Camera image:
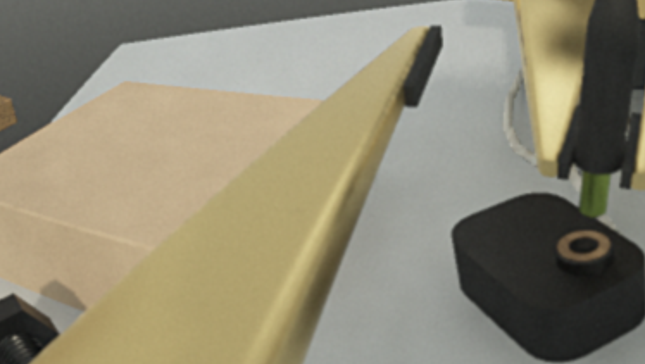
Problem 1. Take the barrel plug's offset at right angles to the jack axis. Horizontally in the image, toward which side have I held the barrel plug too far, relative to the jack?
The right.
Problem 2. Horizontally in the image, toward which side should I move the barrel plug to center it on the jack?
The left.
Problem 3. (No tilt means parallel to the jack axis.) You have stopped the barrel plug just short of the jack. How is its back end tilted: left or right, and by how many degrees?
Right, 8.6°
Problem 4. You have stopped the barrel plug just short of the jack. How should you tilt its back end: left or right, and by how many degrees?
Left, 8.6°
